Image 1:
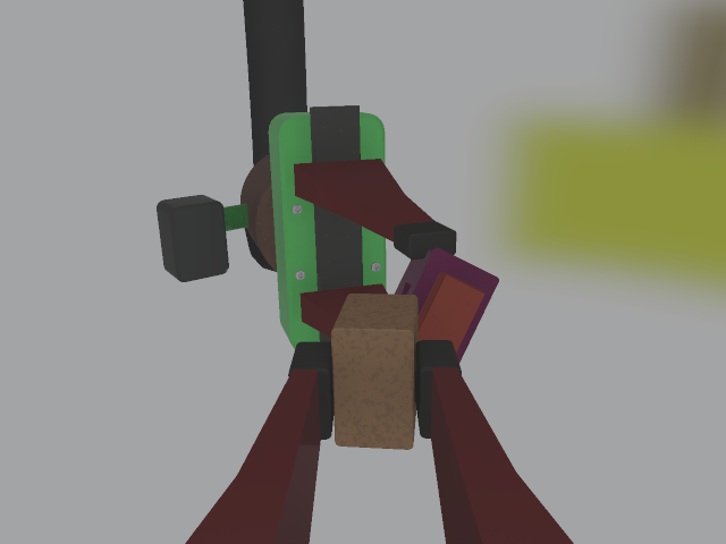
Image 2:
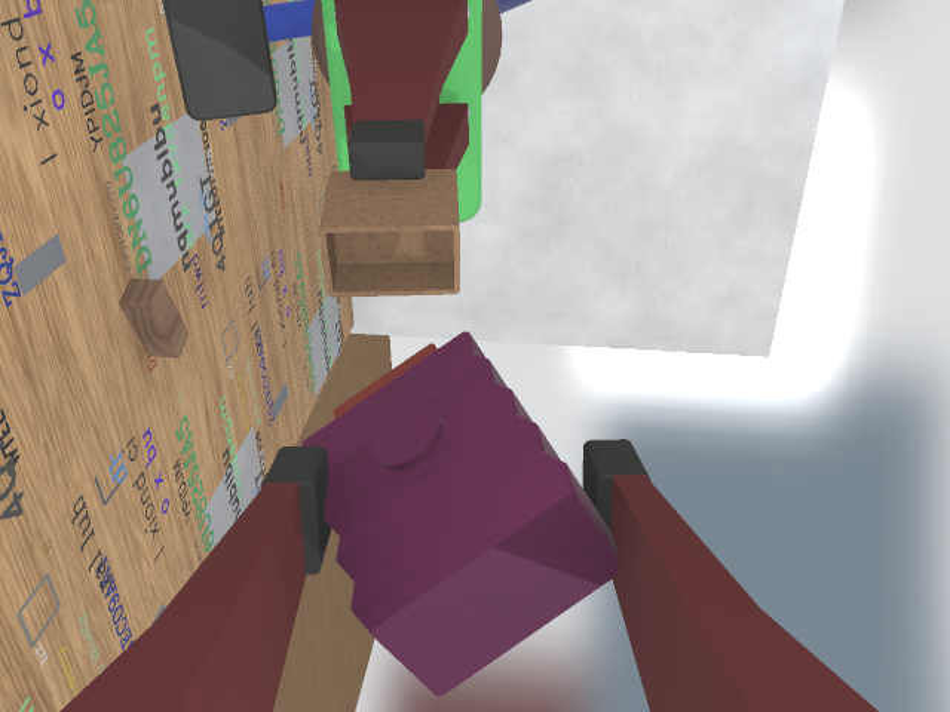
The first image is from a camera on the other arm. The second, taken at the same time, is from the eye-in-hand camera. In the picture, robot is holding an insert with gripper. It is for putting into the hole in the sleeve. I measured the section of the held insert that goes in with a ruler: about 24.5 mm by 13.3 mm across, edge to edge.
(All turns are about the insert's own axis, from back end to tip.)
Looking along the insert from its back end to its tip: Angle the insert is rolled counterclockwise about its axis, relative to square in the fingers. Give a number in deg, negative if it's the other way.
29
